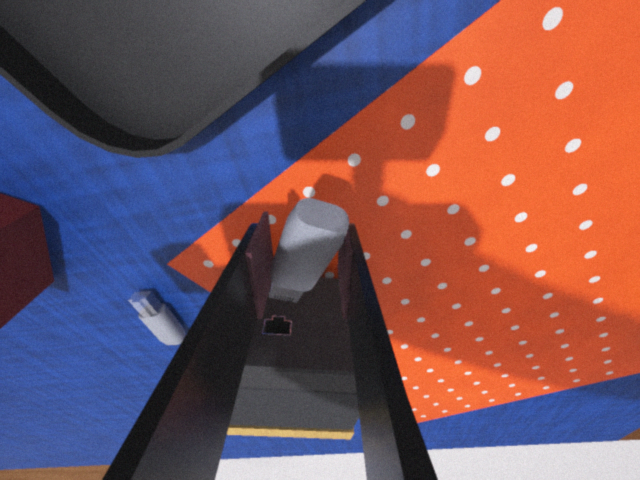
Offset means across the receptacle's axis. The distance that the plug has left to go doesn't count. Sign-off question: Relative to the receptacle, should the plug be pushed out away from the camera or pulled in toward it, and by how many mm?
In toward the camera, 1.1 mm
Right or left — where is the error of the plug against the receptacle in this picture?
Right
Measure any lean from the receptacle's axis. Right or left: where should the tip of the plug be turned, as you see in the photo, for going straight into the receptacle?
right
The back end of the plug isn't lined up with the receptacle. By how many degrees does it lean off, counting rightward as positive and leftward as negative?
+11°
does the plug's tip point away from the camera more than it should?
yes
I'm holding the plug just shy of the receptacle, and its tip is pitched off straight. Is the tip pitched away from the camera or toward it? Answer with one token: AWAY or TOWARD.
AWAY
